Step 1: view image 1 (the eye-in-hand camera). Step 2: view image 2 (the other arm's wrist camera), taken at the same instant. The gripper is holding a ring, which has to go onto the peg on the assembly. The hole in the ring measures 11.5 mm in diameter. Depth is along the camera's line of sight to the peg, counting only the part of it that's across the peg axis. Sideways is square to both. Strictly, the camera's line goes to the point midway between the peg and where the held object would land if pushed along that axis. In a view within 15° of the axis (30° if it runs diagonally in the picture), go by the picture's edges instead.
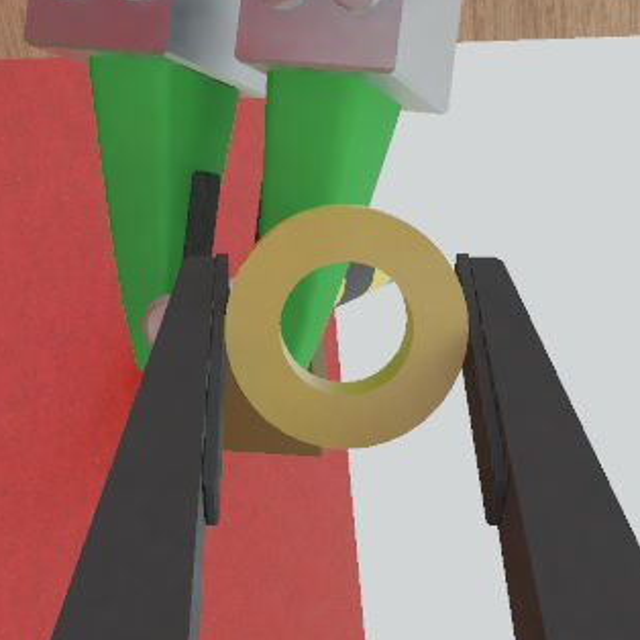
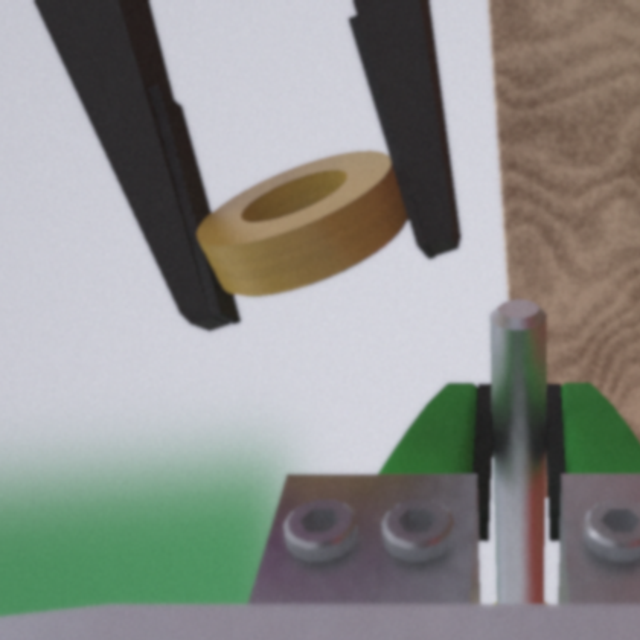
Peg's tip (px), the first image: [167, 327]
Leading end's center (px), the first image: [342, 319]
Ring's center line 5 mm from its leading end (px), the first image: [346, 327]
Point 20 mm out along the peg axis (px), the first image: [79, 356]
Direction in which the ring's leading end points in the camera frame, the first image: [0.00, -0.07, 1.00]
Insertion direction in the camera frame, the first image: [0.29, -0.05, 0.96]
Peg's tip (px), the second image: [518, 308]
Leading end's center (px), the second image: [317, 246]
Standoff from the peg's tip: 10 mm
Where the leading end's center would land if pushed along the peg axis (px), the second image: [327, 330]
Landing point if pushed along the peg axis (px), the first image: [366, 307]
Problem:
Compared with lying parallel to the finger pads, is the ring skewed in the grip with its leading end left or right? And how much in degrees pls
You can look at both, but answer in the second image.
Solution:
0°
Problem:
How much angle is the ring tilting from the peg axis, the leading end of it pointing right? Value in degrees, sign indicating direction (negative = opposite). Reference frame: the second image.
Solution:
17
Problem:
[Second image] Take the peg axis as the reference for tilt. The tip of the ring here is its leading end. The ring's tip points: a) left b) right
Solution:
b
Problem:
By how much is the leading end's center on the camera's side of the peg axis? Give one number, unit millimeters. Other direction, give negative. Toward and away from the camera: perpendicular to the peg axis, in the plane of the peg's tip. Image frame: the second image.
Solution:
3
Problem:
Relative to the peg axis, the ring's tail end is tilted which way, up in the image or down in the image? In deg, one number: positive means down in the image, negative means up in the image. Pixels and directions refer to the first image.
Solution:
7
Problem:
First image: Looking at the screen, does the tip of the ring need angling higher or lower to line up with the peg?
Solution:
Lower
